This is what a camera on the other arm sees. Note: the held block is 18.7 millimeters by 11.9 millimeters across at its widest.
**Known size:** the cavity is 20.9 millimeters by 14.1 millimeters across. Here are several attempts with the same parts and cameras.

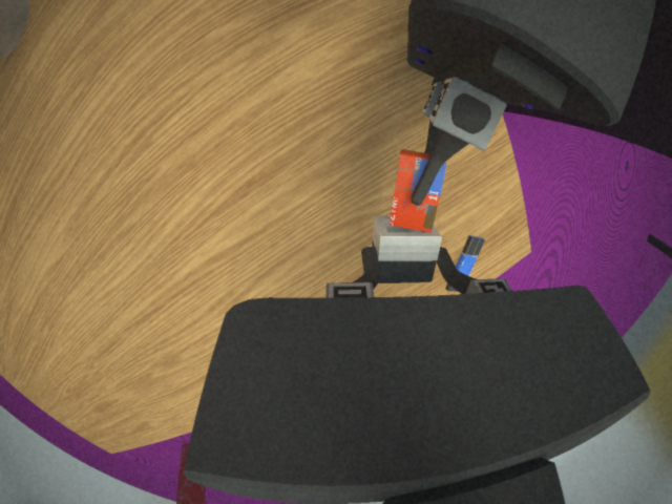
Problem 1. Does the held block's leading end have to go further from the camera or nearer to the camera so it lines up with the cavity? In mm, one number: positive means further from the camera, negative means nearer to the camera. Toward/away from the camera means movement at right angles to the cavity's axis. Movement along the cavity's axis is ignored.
6.6

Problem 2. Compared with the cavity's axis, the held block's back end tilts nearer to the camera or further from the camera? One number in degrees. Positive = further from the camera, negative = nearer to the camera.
1.6
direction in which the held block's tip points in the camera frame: [-0.08, 0.85, 0.52]

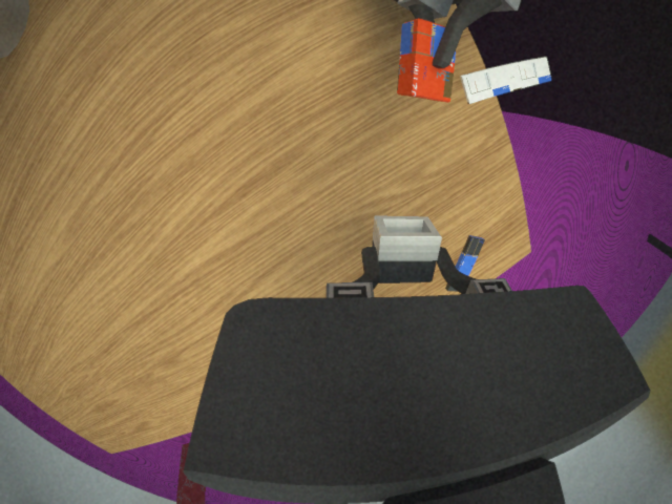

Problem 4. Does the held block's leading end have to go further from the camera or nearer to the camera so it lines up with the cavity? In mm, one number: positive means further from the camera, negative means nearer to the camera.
1.2

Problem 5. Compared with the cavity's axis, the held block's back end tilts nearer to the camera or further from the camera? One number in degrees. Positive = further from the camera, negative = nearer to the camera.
1.7
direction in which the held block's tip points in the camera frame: [-0.05, 0.86, 0.51]

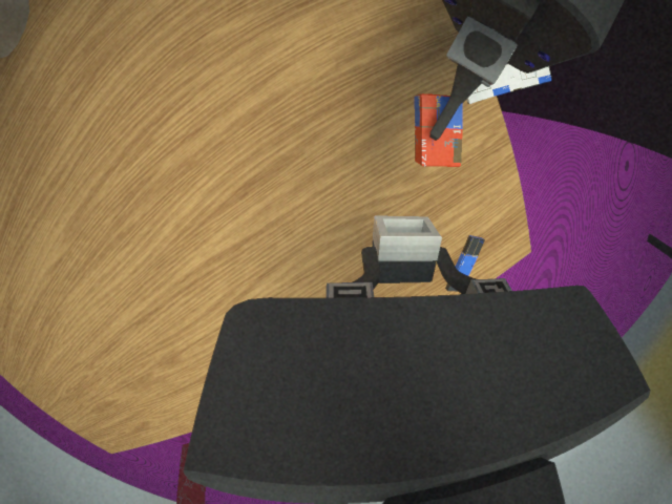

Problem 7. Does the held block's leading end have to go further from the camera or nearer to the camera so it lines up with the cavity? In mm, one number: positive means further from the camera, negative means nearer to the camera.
-8.3

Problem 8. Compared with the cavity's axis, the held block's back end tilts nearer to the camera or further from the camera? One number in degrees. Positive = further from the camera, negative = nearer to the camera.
3.5
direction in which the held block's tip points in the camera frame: [0.06, 0.89, 0.45]
